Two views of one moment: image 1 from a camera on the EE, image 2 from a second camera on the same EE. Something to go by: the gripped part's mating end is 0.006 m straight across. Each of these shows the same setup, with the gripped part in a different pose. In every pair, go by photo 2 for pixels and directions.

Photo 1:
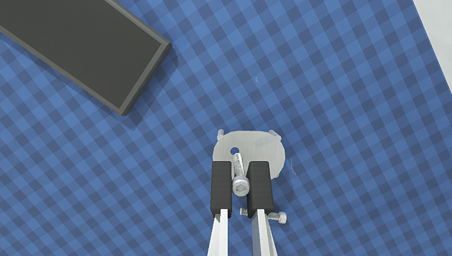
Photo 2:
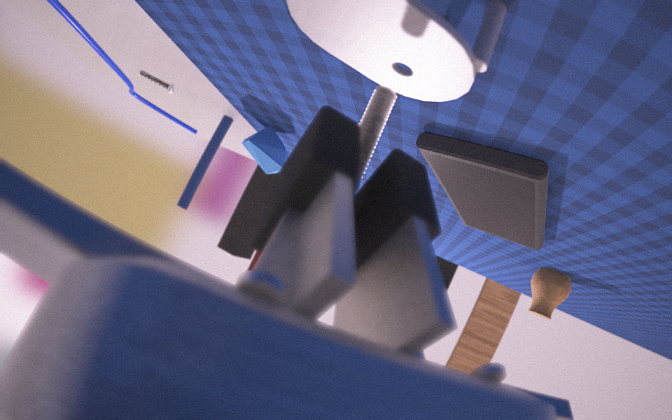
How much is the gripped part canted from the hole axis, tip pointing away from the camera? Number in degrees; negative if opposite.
4

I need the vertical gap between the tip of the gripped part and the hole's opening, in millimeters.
9.1 mm

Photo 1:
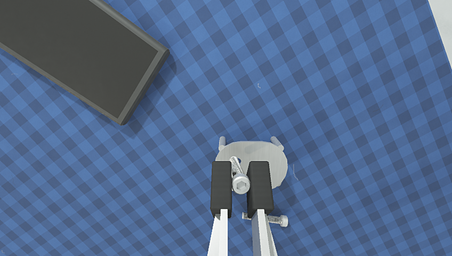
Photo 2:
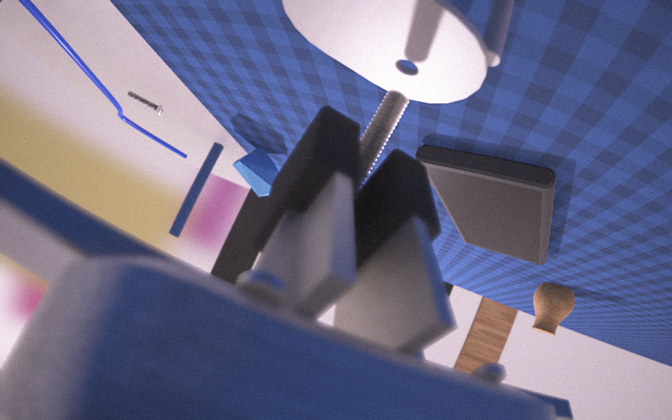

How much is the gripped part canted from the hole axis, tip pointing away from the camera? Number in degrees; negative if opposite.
-4

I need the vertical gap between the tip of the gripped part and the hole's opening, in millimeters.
5.9 mm

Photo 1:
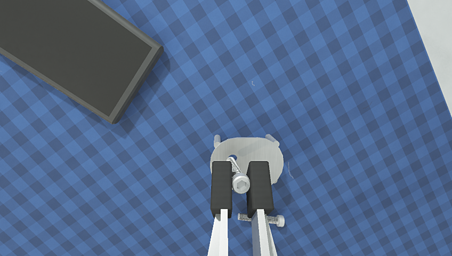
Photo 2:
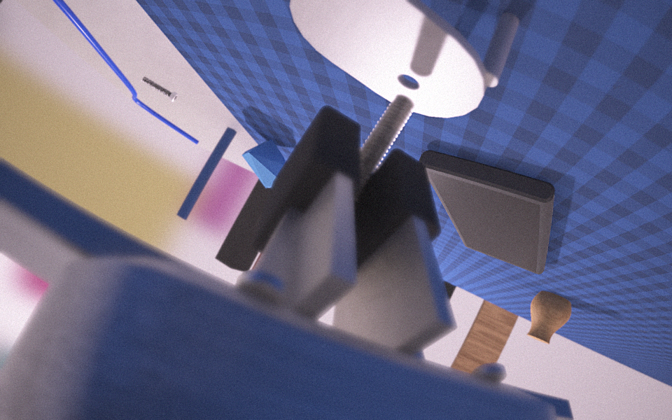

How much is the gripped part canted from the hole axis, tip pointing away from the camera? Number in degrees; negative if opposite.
-2

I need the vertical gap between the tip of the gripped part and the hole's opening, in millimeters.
4.7 mm

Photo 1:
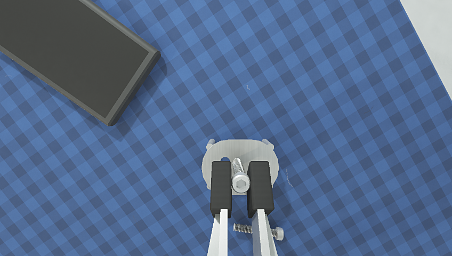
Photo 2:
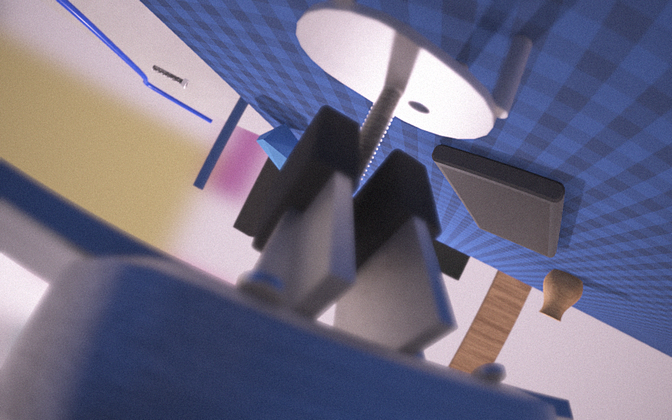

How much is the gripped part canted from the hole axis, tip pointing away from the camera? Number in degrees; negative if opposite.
0

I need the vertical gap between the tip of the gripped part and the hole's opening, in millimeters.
0.1 mm
